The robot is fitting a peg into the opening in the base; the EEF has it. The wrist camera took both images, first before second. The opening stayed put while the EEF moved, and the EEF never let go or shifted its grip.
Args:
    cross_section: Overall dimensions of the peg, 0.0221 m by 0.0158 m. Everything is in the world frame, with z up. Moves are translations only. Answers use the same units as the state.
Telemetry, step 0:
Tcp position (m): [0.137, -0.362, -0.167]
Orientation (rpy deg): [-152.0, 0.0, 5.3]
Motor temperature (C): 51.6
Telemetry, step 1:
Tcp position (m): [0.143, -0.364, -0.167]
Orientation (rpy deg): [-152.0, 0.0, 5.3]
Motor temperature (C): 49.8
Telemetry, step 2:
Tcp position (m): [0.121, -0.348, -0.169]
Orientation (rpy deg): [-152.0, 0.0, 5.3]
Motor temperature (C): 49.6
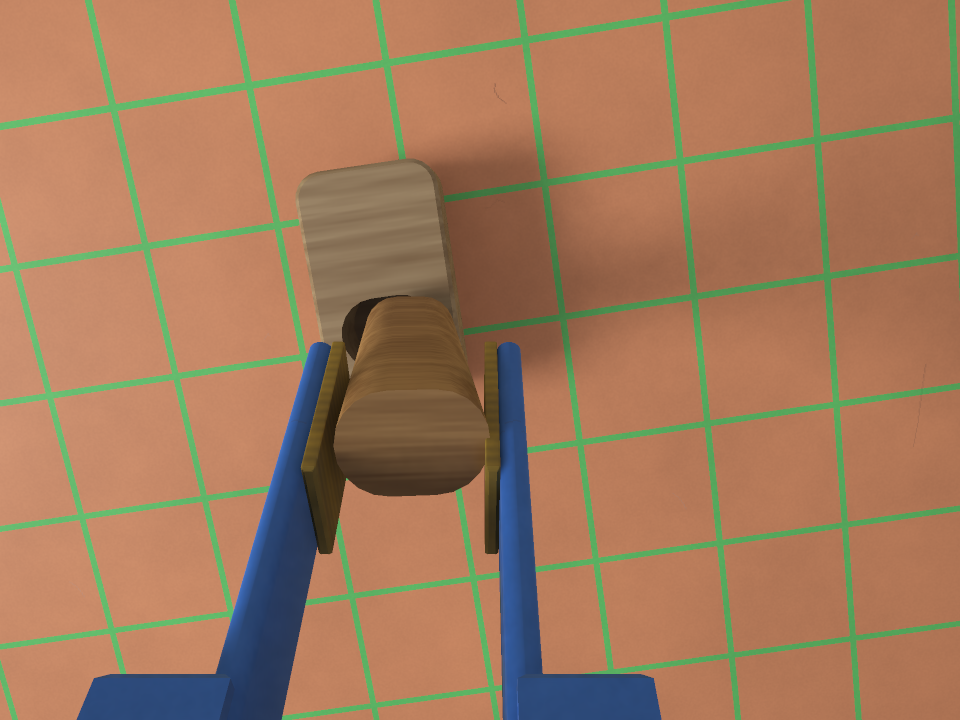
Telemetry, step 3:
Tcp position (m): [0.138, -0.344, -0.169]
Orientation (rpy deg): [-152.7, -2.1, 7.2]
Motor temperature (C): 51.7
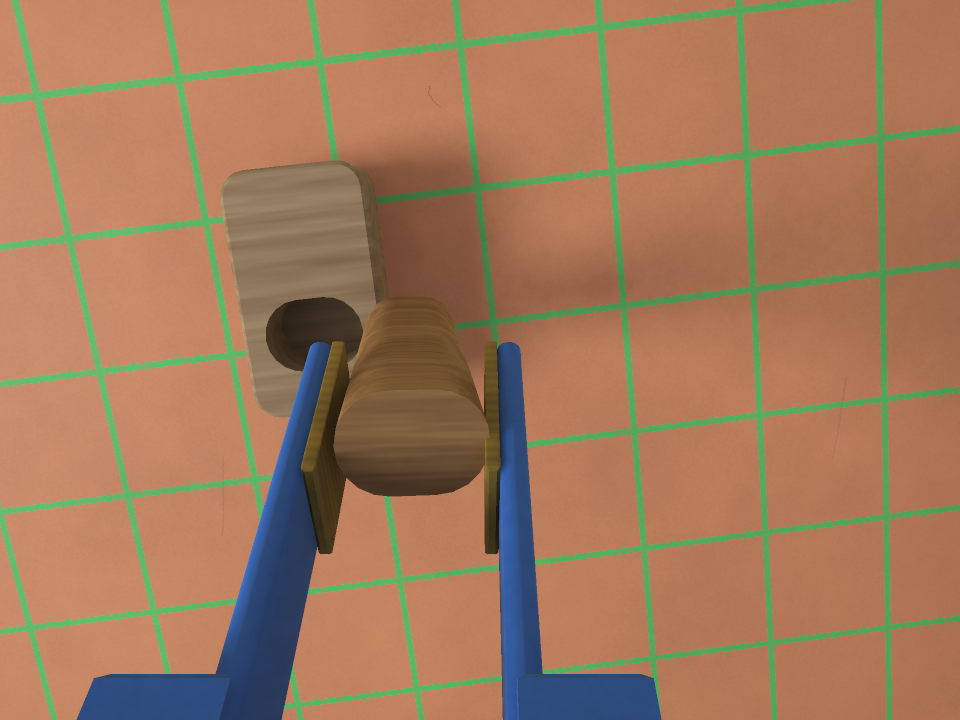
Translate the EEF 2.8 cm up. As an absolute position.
[0.138, -0.344, -0.141]
